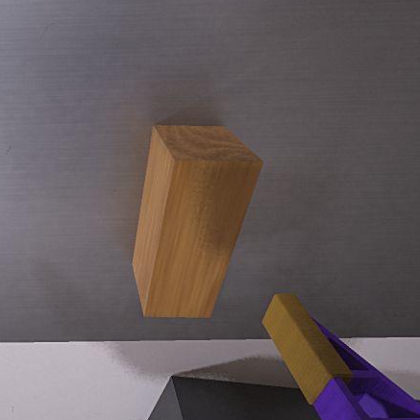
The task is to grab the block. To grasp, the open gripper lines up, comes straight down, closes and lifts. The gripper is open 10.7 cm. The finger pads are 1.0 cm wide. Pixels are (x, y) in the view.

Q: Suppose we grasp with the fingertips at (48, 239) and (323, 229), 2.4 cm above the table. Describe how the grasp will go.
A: It's held firmly, and lifts cleanly.
